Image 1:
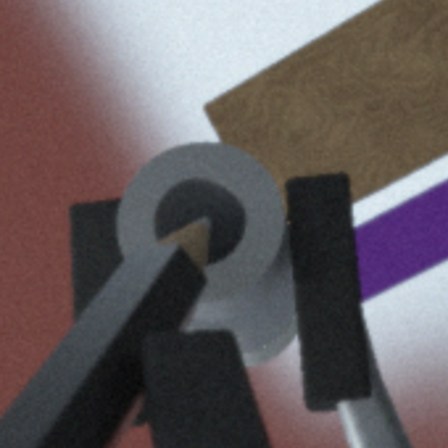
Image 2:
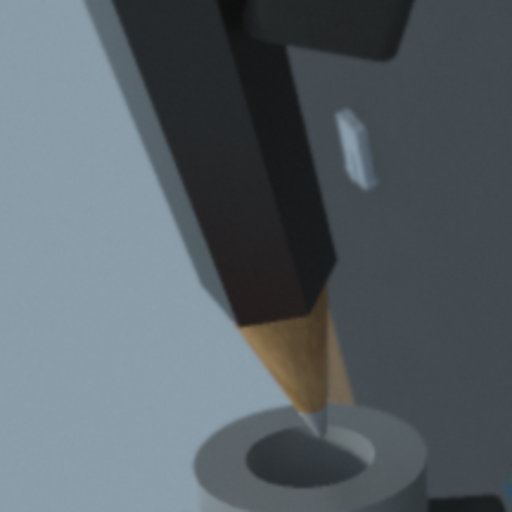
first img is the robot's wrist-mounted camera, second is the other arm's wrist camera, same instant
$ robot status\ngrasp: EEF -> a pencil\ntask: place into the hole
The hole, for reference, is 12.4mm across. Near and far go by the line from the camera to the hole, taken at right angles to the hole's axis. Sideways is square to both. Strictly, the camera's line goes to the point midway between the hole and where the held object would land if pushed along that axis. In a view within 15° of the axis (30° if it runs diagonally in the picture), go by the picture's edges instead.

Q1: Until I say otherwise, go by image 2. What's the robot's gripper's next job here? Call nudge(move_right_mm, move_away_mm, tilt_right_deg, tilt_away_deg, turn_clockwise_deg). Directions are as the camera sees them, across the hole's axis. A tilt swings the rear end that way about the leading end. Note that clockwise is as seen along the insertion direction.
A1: nudge(-1.2, 0.8, 8, 32, 0)
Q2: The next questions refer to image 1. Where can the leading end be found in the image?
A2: (206, 220)
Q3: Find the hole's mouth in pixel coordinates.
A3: (199, 221)
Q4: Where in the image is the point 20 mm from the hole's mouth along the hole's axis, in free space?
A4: (178, 177)
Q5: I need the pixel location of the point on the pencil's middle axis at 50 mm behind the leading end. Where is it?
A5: (104, 370)
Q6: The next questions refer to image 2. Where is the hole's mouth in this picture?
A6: (309, 455)
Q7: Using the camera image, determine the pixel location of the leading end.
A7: (321, 432)
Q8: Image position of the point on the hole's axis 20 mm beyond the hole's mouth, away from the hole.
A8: (295, 255)
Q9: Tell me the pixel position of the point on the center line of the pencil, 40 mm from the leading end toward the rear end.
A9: (222, 128)
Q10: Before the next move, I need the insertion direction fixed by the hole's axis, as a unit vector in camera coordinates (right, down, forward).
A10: [0.05, 0.86, 0.51]
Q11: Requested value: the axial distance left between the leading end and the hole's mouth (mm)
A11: 3 mm
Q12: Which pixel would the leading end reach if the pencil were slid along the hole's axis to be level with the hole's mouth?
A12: (322, 458)
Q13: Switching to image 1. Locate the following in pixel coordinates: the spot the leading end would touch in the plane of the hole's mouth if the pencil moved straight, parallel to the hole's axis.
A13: (209, 226)
